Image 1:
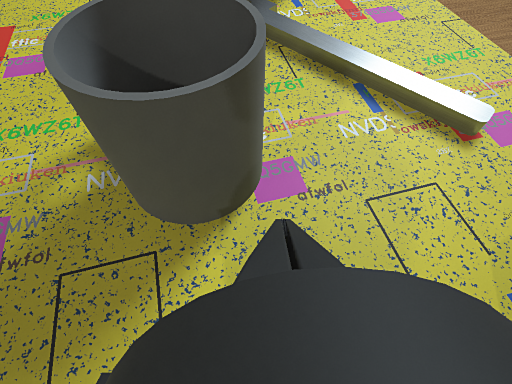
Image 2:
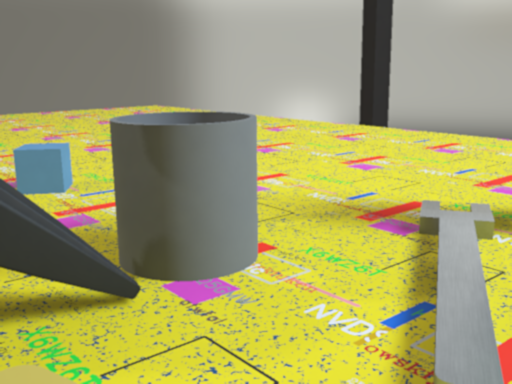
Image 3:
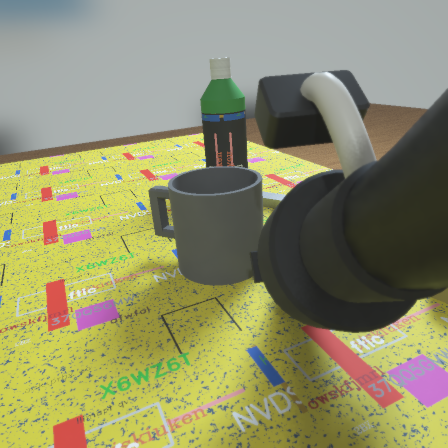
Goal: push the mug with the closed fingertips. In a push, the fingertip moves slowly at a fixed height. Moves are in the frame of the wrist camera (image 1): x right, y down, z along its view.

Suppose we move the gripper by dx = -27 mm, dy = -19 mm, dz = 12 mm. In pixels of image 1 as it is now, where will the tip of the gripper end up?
(230, 187)

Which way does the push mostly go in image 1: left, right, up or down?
left

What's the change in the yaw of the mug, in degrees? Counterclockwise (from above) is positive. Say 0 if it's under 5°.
0

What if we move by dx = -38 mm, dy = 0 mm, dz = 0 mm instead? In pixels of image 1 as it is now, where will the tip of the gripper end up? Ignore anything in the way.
(208, 223)

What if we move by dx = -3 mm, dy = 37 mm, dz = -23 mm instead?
(279, 316)

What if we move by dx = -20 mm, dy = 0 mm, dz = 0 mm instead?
(243, 224)
